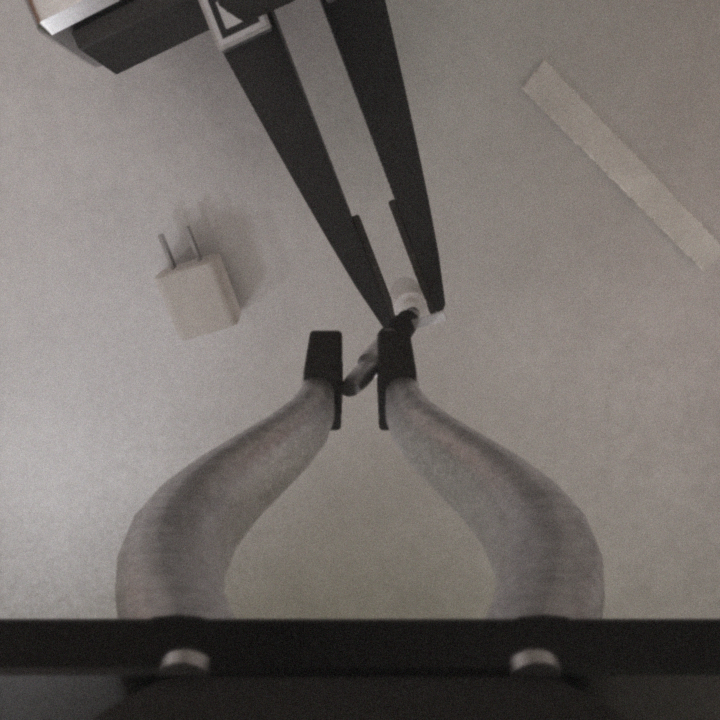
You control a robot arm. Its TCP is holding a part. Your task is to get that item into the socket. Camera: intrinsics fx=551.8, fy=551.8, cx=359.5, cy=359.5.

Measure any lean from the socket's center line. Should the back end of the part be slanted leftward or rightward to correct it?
It should be slanted rightward.

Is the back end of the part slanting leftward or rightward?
It slants leftward.

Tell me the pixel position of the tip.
[412, 315]

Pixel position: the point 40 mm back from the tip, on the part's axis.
[364, 372]

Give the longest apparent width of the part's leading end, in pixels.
14 px

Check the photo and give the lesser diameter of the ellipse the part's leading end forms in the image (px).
13 px

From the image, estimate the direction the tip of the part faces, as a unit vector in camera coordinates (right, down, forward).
[0.36, -0.39, 0.85]

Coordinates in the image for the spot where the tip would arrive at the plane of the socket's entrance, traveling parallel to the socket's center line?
[412, 314]

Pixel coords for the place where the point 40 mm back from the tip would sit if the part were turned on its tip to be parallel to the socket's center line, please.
[429, 366]

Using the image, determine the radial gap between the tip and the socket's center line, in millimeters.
0 mm
